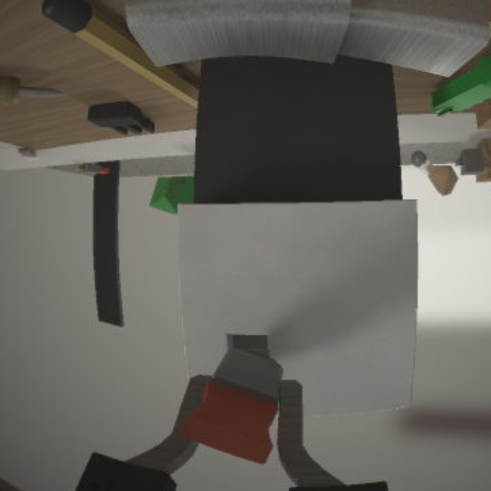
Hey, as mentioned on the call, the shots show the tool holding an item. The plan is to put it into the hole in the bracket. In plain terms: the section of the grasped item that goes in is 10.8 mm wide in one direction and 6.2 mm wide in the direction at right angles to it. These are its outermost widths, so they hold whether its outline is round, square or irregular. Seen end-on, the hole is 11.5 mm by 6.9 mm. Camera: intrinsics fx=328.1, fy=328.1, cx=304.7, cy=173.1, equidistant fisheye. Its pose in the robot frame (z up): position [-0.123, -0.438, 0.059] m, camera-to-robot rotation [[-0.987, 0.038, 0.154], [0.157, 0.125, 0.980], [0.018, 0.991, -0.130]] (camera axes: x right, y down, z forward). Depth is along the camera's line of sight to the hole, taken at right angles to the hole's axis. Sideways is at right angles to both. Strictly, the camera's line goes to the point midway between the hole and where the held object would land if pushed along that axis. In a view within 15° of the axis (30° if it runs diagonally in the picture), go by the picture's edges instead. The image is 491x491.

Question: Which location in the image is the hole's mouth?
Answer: (247, 345)

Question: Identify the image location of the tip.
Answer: (257, 355)

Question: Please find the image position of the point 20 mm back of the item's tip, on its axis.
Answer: (245, 387)

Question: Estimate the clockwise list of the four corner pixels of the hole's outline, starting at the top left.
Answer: (227, 334), (266, 335), (267, 357), (229, 355)

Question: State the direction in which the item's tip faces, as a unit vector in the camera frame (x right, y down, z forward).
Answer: [0.00, 0.13, 0.99]

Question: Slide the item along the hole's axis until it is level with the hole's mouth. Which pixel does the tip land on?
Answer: (257, 355)

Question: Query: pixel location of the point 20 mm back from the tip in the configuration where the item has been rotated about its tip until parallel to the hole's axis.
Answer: (245, 387)

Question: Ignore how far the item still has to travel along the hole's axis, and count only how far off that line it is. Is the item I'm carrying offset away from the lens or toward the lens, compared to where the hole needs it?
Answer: It's offset away from the lens.

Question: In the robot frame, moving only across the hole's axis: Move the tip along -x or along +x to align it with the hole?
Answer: +x

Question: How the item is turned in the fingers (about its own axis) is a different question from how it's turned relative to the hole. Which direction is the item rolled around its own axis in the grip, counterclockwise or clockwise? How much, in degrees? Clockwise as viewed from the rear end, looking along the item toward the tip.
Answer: Clockwise, 20°

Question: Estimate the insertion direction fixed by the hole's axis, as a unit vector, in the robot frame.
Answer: [0.16, 0.99, 0.00]

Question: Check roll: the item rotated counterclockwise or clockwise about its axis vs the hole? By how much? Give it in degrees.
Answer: Clockwise, 20°

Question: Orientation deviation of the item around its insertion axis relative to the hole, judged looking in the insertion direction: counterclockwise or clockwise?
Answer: clockwise

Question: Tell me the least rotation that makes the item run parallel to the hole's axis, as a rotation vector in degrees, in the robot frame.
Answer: [0, 0, 0]

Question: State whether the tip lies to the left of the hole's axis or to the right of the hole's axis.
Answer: Right

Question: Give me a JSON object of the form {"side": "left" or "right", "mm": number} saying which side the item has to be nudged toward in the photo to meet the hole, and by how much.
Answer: {"side": "left", "mm": 3.6}

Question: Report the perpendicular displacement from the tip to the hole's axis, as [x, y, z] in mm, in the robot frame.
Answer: [2.7, -0.4, -2.9]

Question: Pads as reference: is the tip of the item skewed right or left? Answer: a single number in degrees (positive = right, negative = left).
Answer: 0
